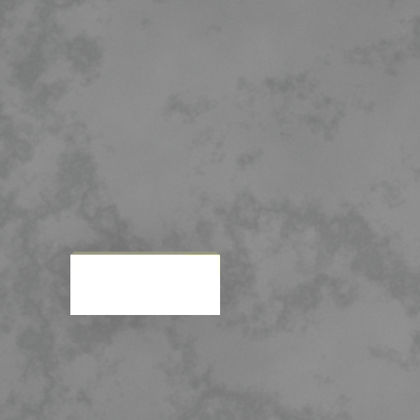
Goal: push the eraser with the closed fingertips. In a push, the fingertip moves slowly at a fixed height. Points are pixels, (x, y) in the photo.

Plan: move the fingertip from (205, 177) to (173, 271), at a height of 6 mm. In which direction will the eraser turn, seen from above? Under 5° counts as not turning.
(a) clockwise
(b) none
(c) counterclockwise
a

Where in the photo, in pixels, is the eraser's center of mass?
(144, 282)
